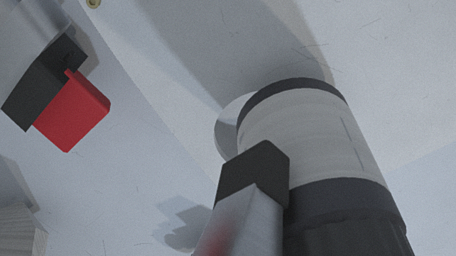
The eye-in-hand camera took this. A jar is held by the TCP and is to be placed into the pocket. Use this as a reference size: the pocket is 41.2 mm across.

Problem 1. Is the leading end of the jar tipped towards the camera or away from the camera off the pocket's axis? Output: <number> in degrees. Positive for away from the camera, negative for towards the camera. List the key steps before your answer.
If it were straight, the jar would be seen about 36° from end-on
It's seen about 41° from end-on
Its rear end leans 41 - 36 = 5° away from the camera, so its leading end points towards the camera
Answer: -5

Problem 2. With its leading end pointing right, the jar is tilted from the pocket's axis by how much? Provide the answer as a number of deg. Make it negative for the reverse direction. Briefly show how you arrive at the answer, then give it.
Leading end at (293, 122)
30 mm back along its center line: (311, 189)
If it were straight, that would be at (304, 185)
The difference has a component of 6.7 px right
At about 3.64 px/mm, that's 6.7 / 3.64 = 1.8 mm
Its rear end leans asin(1.8 / 30) = 3° that way, so its leading end points left
Answer: -3

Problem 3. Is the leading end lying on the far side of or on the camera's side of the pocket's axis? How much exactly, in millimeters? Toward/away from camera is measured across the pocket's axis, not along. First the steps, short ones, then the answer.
Leading end at (293, 122), pocket at (268, 136)
Gap along the axis ≈ 8.4 mm
Pushed straight in, it lands at (290, 108)
Its miss has a component of 25.1 px towards the camera
Scale that way ≈ 2.2 px/mm
Offset = 25.1 / 2.2 = 11.4 mm
Answer: Camera's side, 11.4 mm

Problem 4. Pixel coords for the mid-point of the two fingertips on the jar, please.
(317, 210)

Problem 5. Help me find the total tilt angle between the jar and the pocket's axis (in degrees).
5°
